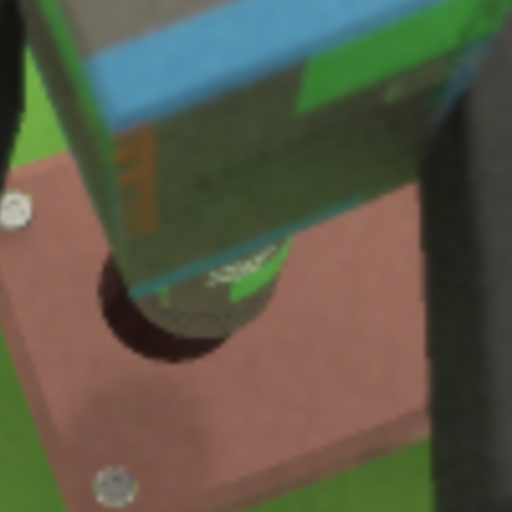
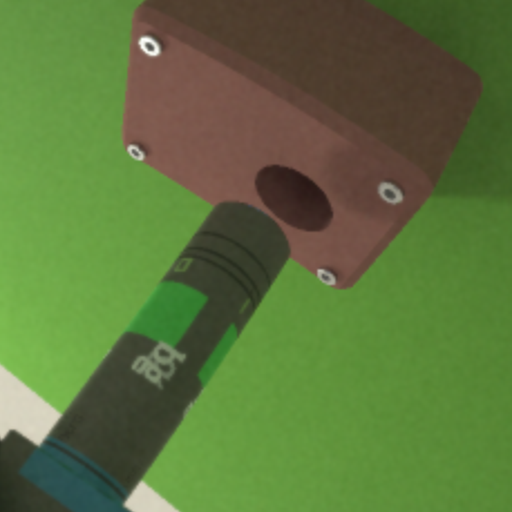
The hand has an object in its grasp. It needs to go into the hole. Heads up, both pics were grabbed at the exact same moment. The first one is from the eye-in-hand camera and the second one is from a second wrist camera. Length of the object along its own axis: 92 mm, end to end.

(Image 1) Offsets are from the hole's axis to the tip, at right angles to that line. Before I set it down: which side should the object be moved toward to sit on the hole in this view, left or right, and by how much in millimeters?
Left, 2.6 millimeters
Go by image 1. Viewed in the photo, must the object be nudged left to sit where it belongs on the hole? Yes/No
Yes
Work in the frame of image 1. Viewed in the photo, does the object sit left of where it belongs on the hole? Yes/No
No
